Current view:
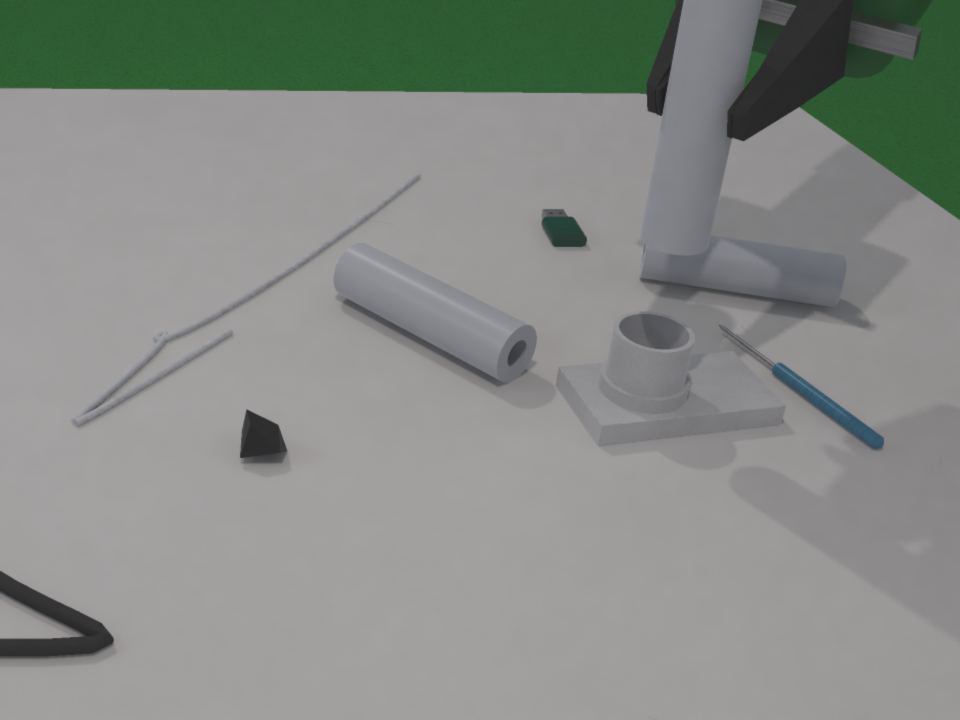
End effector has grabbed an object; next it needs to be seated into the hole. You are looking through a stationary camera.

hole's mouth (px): (654, 331)
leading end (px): (674, 240)
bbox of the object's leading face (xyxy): [640, 225, 708, 255]
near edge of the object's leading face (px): (671, 253)
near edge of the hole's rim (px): (650, 348)
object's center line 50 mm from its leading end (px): (699, 115)
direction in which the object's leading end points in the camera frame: [-0.10, 0.85, 0.51]
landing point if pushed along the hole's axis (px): (655, 330)
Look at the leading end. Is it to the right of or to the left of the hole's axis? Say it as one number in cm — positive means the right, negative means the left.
+0.03
